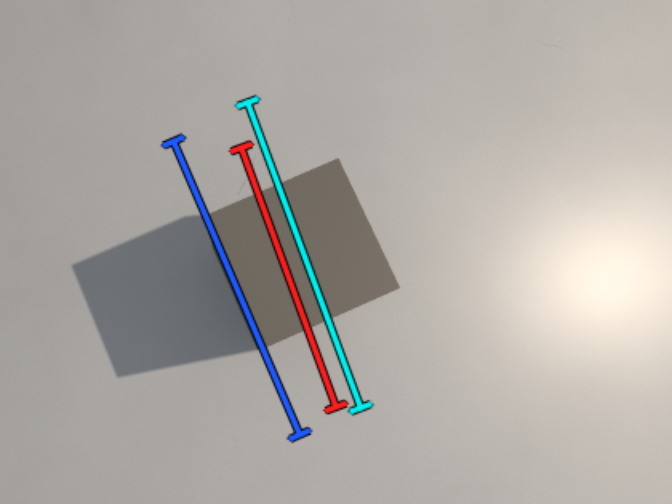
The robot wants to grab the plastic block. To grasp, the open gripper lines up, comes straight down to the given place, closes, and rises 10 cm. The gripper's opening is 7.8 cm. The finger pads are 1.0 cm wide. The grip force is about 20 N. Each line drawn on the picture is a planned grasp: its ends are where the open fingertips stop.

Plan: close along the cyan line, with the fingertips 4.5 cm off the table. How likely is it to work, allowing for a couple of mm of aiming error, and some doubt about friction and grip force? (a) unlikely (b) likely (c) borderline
b
